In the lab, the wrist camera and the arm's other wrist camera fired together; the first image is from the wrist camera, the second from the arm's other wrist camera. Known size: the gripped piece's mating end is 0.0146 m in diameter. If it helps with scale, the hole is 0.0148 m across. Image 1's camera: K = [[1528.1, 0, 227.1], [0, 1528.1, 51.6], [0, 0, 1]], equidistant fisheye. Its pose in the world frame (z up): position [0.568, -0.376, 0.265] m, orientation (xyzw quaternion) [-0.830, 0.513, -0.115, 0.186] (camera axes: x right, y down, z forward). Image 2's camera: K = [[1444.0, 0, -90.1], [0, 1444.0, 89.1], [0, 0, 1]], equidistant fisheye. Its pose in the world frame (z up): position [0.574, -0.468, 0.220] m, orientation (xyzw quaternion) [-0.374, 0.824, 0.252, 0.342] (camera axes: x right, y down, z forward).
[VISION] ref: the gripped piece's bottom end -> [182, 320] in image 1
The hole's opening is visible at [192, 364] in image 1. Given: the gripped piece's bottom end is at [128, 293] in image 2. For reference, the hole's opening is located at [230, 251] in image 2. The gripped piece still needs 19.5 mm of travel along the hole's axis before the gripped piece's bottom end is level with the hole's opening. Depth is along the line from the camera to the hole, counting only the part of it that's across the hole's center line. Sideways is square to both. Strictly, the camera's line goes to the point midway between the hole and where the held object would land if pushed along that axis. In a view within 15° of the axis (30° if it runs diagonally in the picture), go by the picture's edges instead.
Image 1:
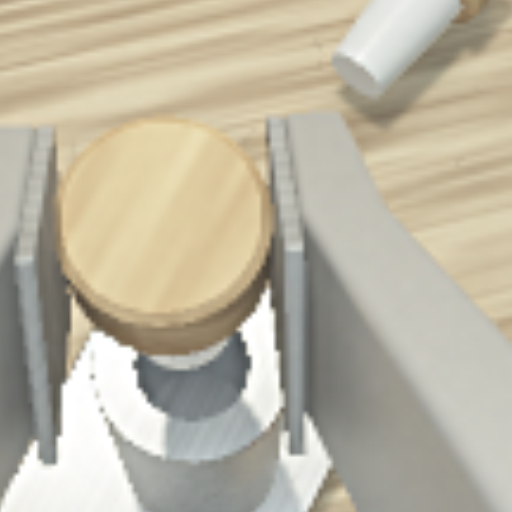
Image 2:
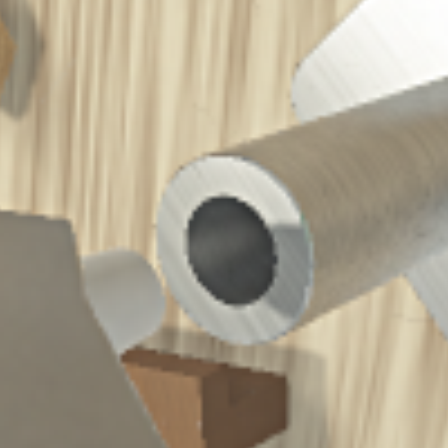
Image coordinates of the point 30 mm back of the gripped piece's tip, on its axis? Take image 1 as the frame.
[165, 238]

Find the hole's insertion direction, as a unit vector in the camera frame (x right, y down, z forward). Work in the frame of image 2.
[0.75, -0.16, 0.64]

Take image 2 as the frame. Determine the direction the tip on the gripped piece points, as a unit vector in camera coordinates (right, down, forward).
[0.76, -0.18, 0.63]

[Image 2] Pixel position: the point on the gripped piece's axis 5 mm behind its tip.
[100, 305]

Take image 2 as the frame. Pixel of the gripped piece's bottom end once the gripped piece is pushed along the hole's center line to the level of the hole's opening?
[226, 254]

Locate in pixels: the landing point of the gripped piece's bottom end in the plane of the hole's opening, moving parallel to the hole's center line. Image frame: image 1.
[186, 360]

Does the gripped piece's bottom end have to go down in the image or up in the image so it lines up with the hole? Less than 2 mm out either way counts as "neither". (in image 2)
neither

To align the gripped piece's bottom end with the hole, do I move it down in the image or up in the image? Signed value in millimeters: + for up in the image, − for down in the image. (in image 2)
0

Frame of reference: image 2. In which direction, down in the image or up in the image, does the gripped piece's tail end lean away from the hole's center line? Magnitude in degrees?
Down, 1 degree

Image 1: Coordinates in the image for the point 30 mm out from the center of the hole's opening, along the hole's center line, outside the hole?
[185, 298]

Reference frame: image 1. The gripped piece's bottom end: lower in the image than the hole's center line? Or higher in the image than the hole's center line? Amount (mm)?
0 mm

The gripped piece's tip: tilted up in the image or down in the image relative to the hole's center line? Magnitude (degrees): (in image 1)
0 degrees

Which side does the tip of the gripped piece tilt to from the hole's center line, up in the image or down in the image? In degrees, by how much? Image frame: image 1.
0 degrees
